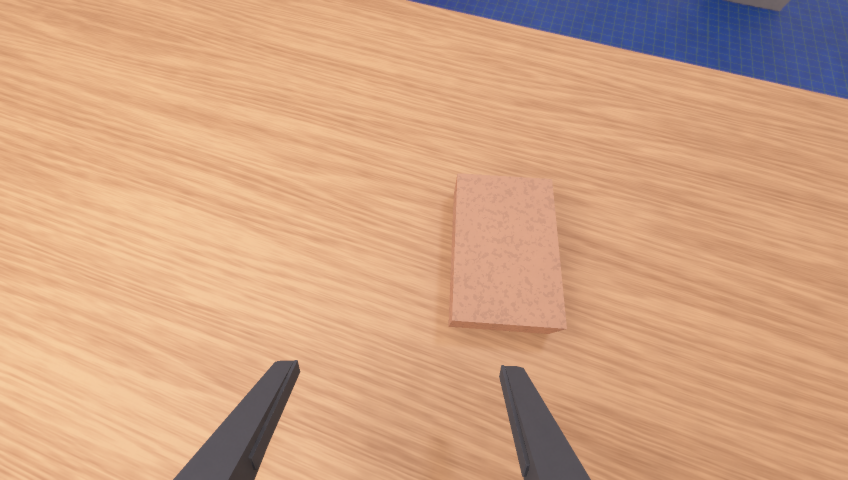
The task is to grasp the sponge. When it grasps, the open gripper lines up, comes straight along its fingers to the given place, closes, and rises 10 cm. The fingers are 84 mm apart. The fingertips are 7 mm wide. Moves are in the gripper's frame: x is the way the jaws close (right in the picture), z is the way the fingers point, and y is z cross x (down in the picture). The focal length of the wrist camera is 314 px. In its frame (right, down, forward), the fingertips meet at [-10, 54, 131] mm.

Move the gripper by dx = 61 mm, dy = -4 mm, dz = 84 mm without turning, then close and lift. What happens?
It's held firmly, and lifts cleanly.
